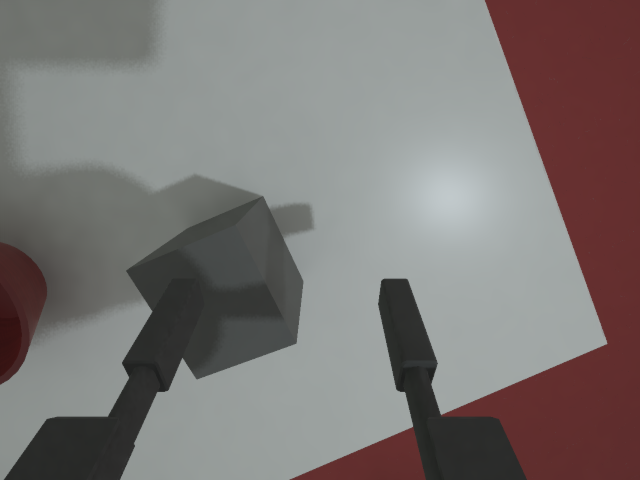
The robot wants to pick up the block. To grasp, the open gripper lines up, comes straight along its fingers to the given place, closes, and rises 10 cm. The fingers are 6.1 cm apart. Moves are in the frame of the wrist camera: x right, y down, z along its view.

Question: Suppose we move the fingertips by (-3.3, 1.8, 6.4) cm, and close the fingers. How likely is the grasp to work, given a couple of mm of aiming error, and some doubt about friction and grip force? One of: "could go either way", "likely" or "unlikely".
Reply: unlikely

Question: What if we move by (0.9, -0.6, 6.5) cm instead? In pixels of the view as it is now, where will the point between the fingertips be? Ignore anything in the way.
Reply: (317, 261)

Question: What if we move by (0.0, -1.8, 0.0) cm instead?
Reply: (290, 240)
